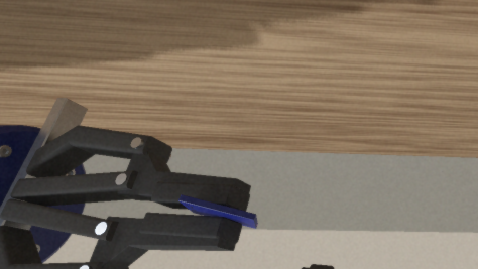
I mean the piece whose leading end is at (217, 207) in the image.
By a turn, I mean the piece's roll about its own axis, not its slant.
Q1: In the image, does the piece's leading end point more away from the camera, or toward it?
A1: Toward

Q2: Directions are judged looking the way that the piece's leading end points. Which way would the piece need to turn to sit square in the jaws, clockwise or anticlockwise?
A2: Clockwise

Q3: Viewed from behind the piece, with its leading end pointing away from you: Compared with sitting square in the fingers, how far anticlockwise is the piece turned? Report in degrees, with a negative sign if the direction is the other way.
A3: +6
